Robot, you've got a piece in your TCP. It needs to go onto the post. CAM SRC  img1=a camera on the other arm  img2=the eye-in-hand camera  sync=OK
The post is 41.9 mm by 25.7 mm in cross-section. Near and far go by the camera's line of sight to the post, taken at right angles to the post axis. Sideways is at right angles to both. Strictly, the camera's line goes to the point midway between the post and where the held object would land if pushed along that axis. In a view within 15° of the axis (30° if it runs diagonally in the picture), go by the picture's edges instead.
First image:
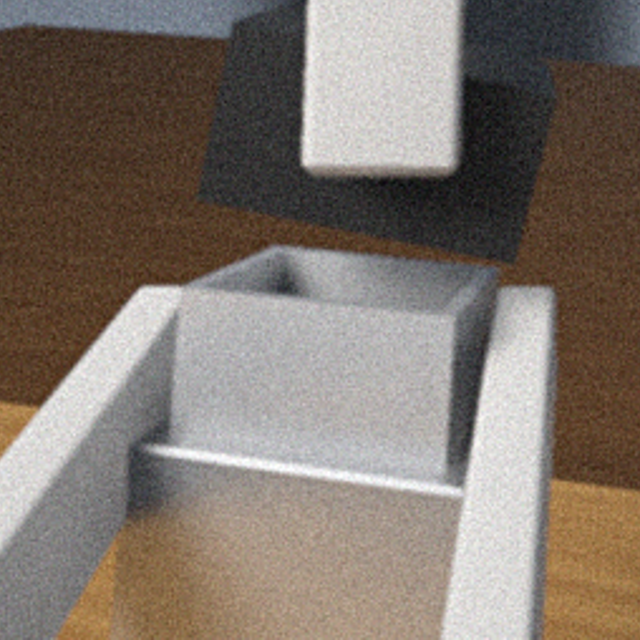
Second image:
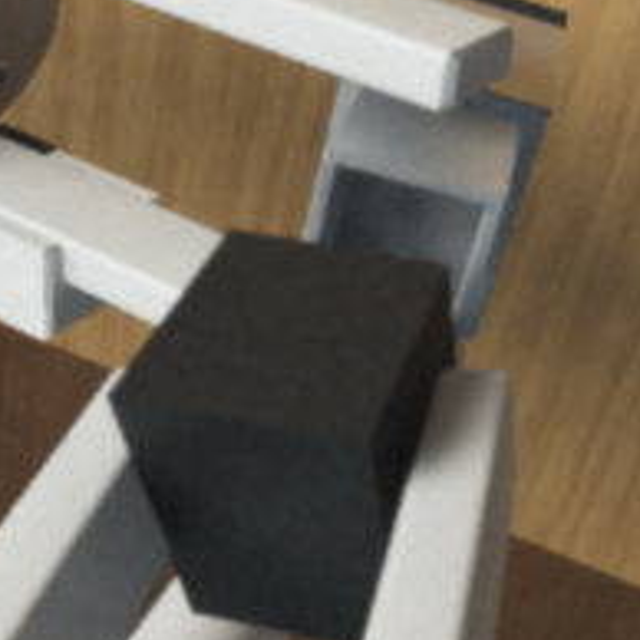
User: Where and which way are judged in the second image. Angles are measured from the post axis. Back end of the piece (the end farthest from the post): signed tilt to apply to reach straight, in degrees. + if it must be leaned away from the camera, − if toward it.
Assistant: -13°
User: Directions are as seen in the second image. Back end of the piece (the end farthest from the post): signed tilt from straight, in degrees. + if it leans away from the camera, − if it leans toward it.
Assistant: 13°
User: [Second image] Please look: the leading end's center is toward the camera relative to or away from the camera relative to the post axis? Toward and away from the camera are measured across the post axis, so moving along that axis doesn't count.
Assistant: away
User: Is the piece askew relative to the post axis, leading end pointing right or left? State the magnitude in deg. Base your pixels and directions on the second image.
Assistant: right, 6°
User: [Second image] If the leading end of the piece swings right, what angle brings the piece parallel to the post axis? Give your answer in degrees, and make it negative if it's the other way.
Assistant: -6
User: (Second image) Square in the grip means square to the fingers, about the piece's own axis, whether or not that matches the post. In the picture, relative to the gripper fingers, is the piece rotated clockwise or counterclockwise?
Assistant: It's rotated clockwise.
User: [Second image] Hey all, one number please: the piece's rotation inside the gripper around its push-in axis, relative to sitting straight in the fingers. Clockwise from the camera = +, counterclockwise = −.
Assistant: 2°
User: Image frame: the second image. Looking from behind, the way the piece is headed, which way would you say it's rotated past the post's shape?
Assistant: Counterclockwise.
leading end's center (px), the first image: [377, 198]
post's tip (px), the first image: [353, 277]
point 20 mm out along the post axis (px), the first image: [362, 152]
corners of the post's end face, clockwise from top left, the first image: [180, 287], [275, 246], [500, 268], [454, 317]
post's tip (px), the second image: [386, 285]
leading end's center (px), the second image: [358, 361]
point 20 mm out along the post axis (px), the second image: [351, 380]
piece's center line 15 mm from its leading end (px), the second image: [309, 457]
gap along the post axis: 13 mm
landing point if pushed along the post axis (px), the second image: [379, 302]
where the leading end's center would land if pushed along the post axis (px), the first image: [372, 279]
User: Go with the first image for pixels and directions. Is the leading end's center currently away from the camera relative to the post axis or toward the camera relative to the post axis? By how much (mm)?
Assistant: toward, 1 mm
